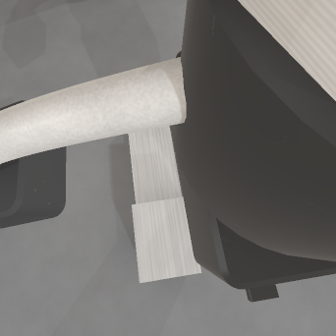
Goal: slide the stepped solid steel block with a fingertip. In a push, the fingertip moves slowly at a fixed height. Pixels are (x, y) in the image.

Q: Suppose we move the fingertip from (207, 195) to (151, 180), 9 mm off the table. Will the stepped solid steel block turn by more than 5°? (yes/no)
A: yes

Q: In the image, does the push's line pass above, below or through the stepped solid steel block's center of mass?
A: Above it

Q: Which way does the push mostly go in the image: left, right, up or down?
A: left
